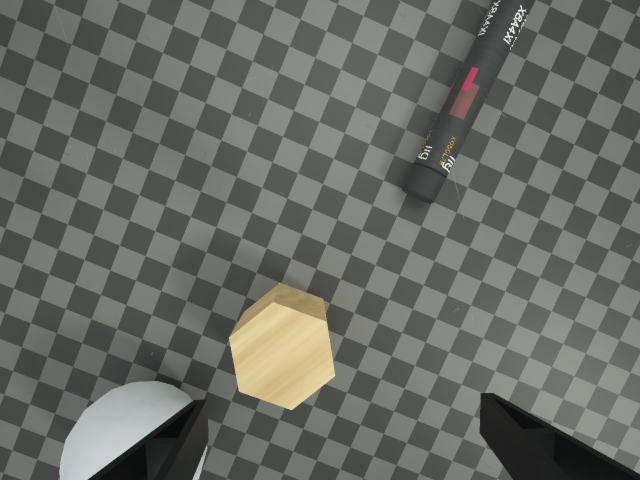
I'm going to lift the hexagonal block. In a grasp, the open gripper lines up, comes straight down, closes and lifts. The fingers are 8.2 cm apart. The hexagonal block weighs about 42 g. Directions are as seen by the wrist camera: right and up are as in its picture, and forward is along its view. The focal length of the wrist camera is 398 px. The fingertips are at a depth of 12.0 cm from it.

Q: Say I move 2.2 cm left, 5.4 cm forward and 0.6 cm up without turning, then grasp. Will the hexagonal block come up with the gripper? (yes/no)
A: no

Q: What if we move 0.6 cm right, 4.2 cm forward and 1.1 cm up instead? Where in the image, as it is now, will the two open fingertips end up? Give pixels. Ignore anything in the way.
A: [251, 346] and [452, 342]

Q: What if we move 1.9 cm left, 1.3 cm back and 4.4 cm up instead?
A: [121, 274] and [429, 270]
